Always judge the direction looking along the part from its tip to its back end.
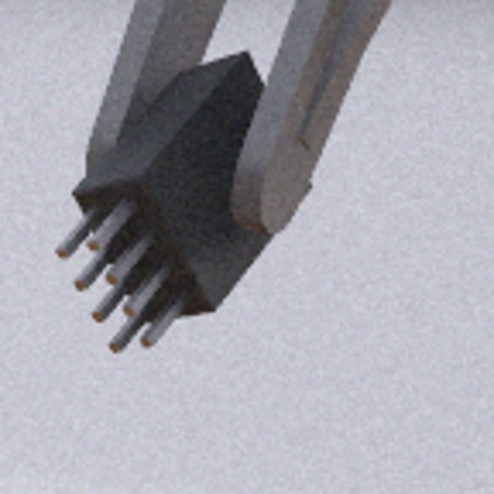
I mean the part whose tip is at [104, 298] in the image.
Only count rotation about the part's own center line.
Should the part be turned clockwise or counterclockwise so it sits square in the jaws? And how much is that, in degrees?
24 deg clockwise

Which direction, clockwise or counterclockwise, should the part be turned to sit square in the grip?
Clockwise

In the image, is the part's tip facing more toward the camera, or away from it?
Toward
